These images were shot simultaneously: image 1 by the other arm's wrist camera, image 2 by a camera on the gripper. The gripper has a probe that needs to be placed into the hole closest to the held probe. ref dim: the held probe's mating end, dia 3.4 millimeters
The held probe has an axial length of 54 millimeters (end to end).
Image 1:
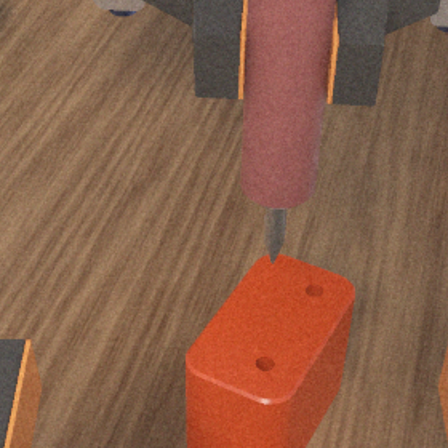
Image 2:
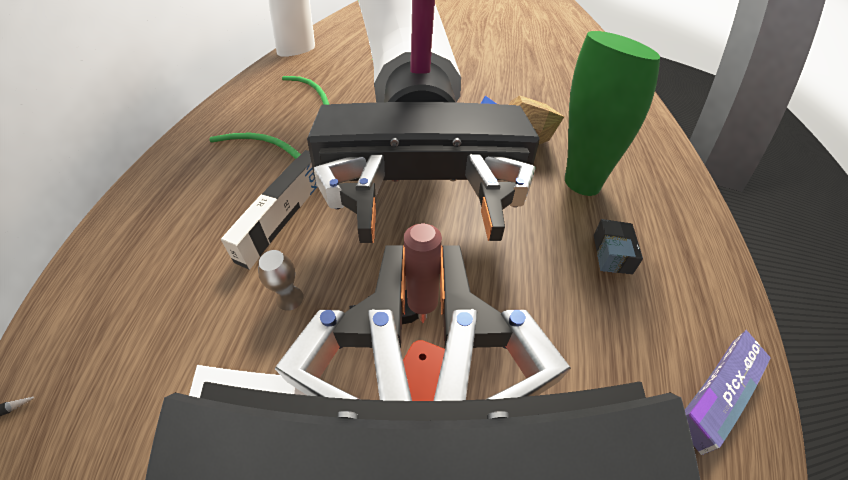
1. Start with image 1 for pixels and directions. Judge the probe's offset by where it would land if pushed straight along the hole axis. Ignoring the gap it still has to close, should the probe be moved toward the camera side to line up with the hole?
No

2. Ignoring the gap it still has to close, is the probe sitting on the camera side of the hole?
Yes
